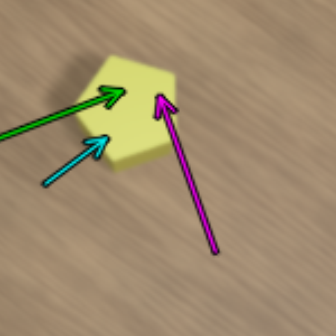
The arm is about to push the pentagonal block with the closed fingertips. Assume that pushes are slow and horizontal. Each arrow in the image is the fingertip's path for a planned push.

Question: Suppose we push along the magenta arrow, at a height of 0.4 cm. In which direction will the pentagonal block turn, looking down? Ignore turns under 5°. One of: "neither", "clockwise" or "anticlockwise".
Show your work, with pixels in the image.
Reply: The push goes from (215, 252) to (159, 97).
In the image, it goes mostly up.
The center of mass is at (129, 117). Projected to the push's height, it's at (129, 124).
The push's line passes right of the center of mass.
Pushing up, right of the center of mass, turns it counterclockwise.
Answer: anticlockwise
